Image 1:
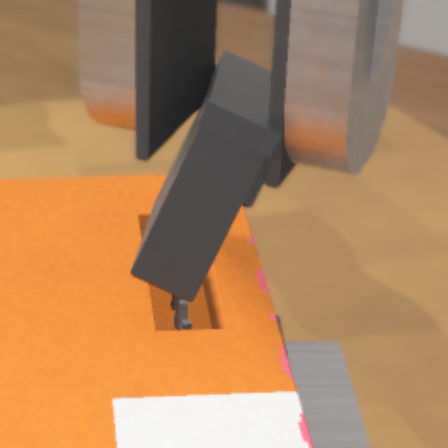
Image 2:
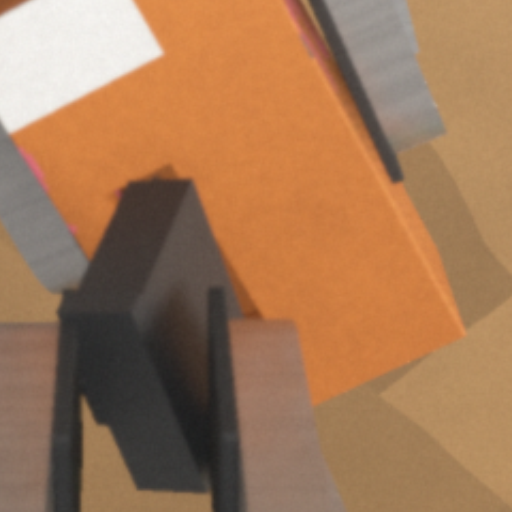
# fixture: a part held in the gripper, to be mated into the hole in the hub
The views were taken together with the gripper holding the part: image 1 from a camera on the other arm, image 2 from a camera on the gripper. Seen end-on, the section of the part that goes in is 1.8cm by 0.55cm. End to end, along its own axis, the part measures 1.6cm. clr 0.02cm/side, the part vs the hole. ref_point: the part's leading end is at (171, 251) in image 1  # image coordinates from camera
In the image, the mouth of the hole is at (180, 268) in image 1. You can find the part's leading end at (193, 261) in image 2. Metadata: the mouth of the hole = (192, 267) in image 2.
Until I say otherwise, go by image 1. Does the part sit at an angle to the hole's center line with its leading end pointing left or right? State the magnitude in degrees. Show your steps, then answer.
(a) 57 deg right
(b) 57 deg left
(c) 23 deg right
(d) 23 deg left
Leading end at (171, 251)
10 mm back along its center line: (220, 149)
If it were straight, that would be at (173, 147)
The difference has a component of 47.2 px right
At about 12.2 px/mm, that's 47.2 / 12.2 = 3.9 mm
Its rear end leans asin(3.9 / 10) = 23° that way, so its leading end points left
Final answer: d
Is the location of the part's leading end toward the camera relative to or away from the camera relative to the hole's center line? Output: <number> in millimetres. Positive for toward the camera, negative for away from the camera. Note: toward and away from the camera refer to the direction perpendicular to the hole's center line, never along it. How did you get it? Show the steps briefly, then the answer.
Image 1: leading end at (171, 251), hole at (180, 268)
Image 2: leading end at (193, 261), hole at (192, 267)
Let g be the gap along the axis, d the offset away from image 1's camera, and s the offset to the right in image 1
s ≈ -0.8 mm
In image 1 it looks 1.4 mm out along the axis: 0.84 g + 0.55 d = 1.4
In image 2 it looks -0.5 mm out along the axis: 0.46 g + 0.83 d + 0.3 s = -0.5
Solving: g = 2.9 mm, d = -1.9 mm
Final answer: 1.9
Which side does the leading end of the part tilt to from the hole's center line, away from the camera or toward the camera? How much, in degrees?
toward, 10 deg
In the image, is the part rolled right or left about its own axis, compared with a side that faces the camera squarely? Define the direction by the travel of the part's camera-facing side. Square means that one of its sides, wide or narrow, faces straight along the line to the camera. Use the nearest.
right
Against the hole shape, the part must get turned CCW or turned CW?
CCW
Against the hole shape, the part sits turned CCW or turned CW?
CW
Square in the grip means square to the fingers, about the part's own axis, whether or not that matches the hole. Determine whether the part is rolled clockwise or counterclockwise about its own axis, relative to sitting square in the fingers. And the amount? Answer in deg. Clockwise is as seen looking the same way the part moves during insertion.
counterclockwise, 18 deg
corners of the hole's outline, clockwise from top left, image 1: (137, 214), (201, 213), (228, 328), (155, 331)
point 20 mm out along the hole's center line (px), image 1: (186, 58)
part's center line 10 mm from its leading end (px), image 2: (157, 350)
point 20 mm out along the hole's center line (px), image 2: (197, 396)
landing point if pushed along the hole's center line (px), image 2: (193, 245)
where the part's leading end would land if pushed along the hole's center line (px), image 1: (170, 279)
